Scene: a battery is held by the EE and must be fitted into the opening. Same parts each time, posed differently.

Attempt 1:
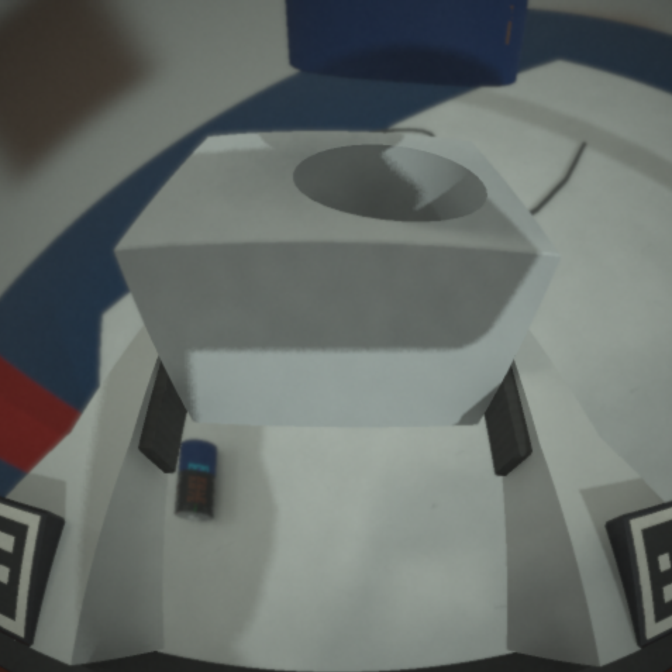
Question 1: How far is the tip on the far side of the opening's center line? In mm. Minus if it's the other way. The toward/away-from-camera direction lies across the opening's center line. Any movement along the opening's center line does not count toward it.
-2
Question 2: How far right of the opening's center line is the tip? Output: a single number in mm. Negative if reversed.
0
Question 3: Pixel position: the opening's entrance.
[391, 174]
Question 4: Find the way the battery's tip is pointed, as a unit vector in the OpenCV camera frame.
[0.01, 0.63, 0.78]
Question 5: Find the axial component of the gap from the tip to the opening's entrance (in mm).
16 mm

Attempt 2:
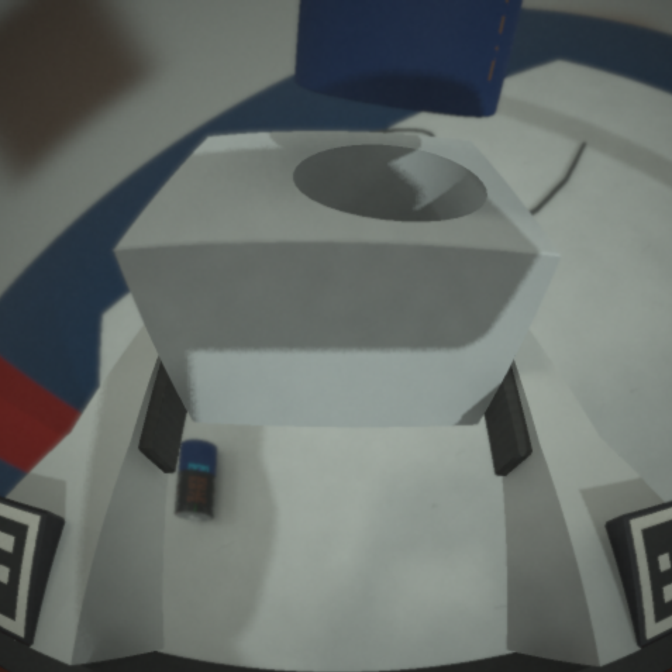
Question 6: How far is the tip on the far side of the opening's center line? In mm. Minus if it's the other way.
2
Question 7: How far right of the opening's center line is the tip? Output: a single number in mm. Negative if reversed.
0
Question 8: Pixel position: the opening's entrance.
[391, 174]
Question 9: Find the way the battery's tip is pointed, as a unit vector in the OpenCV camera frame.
[-0.10, 0.67, 0.74]
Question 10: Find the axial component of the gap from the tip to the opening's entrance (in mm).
12 mm

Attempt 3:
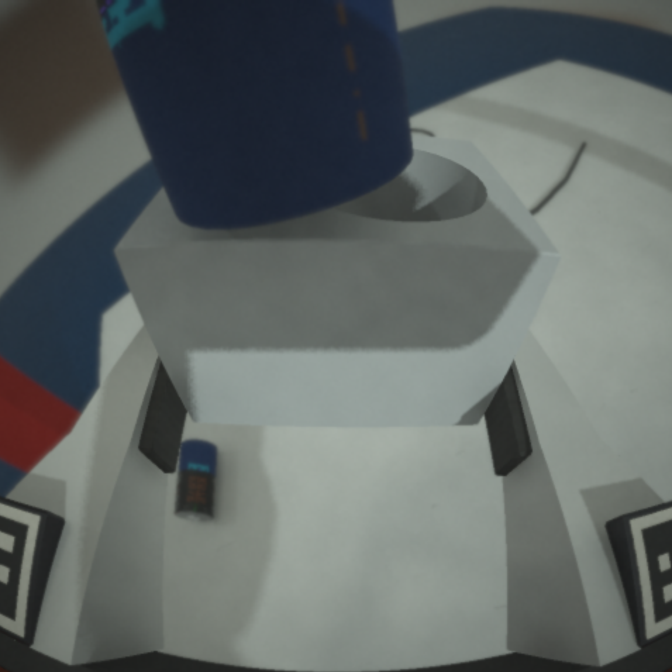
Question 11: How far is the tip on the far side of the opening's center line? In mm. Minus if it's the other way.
-11
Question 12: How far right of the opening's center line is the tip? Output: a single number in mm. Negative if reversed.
-12
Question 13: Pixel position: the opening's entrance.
[391, 174]
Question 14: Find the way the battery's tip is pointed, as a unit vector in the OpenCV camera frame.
[0.17, 0.68, 0.71]
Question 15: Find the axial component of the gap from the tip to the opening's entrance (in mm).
5 mm
